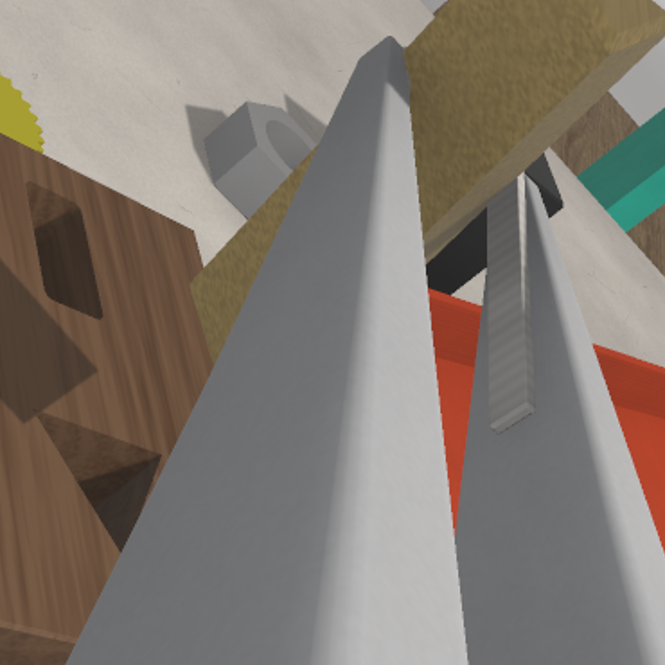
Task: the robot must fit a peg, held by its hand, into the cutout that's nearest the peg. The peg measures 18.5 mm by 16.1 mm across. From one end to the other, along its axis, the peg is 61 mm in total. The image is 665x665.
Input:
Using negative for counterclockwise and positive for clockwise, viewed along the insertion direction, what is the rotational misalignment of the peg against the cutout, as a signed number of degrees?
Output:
+24°
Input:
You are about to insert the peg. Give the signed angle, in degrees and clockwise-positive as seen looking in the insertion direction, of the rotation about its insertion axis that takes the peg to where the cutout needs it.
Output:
-24°
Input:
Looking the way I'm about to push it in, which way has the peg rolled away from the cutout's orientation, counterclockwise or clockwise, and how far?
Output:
Clockwise, 24°.
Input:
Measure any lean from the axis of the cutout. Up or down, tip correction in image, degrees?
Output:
Up 5°
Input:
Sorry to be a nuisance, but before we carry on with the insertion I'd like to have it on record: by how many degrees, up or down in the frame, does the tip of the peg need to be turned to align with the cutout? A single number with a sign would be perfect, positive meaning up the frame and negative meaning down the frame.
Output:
+5°
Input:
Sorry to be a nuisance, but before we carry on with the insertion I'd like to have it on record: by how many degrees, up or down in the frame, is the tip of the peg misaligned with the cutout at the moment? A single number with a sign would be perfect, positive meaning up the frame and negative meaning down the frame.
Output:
-5°
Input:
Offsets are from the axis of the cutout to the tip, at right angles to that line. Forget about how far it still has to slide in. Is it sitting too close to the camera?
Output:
No
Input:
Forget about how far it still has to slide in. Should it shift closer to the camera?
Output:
Yes
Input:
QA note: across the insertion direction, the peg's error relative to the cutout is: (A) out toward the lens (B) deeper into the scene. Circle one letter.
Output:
B
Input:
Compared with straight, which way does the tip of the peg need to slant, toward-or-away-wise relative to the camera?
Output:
Toward the camera
